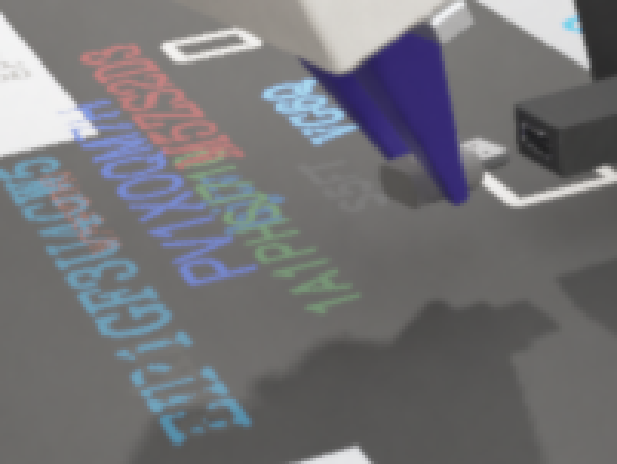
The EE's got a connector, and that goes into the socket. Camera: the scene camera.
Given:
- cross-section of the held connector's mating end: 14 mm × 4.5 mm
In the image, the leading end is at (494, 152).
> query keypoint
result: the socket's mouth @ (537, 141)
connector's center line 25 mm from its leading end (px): (412, 180)
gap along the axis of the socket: 10.4 mm
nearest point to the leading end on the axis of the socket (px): (502, 151)
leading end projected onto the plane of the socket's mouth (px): (529, 142)
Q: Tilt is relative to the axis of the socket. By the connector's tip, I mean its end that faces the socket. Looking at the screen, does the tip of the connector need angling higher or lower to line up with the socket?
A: Lower
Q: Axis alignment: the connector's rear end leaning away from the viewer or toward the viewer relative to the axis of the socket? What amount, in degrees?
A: toward, 2.5°
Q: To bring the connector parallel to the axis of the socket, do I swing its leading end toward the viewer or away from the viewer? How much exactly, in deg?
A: toward, 2.5°
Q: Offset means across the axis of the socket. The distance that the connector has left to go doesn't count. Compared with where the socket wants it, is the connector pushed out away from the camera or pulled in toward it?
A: Pushed out
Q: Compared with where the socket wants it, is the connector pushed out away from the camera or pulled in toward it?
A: Pushed out
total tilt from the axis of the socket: 3.7°
